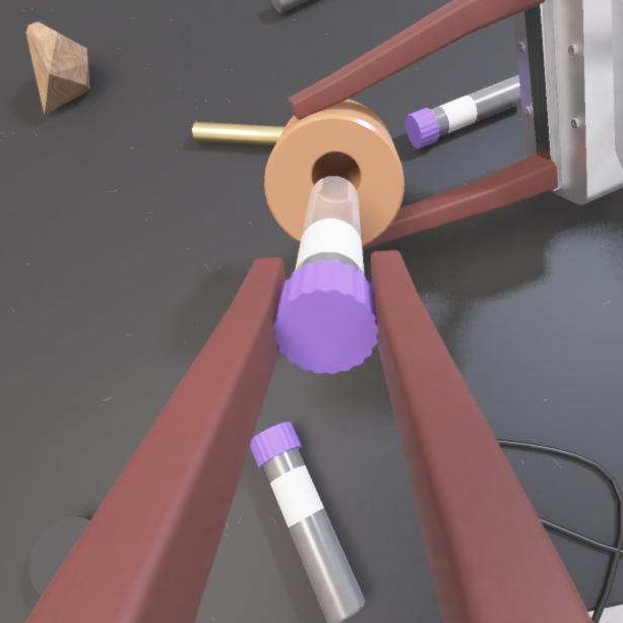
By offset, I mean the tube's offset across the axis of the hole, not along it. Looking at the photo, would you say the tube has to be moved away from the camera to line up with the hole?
No
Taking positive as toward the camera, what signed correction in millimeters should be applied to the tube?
+2.2 mm
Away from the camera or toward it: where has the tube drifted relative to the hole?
Away from it
